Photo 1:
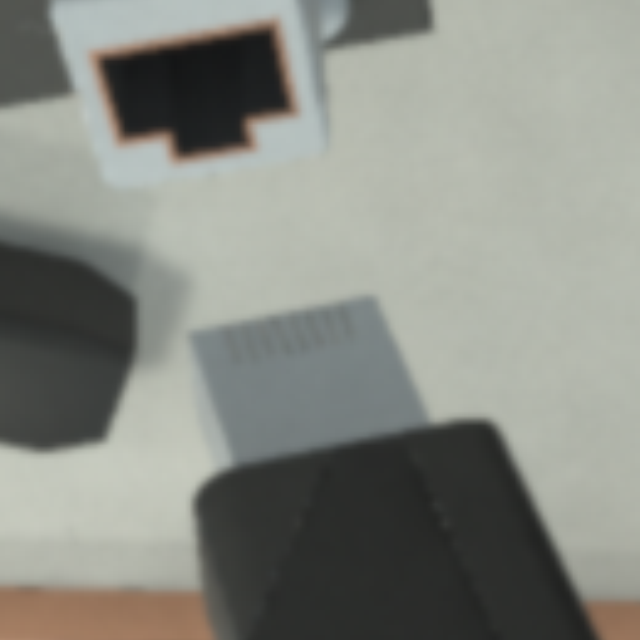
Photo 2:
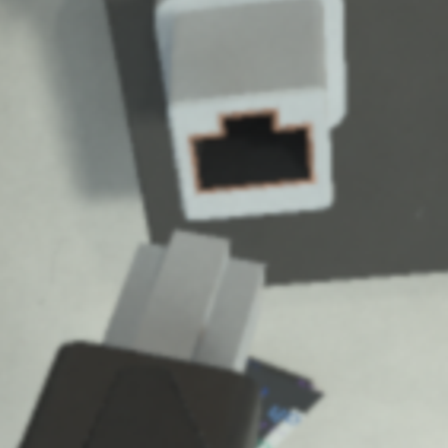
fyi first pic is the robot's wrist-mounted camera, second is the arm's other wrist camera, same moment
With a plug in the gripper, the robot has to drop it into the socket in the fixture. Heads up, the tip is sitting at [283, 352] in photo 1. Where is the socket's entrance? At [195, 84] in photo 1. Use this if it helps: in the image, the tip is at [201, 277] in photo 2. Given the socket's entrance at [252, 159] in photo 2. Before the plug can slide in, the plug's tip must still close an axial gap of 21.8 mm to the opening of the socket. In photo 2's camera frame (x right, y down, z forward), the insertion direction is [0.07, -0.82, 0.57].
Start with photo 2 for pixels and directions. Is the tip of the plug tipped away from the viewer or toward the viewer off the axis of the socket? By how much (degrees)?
2° toward

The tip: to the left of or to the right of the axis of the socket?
Left

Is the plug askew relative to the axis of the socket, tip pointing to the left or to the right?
Right

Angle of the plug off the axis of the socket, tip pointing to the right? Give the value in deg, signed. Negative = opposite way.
+13

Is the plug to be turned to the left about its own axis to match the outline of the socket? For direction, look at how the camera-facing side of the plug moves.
Yes

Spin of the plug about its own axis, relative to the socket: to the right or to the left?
Right

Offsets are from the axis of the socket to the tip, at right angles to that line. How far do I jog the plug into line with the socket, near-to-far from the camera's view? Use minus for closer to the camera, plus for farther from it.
+4.1 mm
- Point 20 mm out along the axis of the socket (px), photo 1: [198, 288]
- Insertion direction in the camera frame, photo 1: [-0.04, -0.80, 0.59]
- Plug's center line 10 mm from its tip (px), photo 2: [174, 357]
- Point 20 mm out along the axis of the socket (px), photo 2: [252, 295]
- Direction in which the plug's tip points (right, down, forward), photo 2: [0.28, -0.82, 0.50]
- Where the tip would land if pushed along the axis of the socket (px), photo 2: [206, 127]
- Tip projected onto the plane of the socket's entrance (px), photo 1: [272, 129]
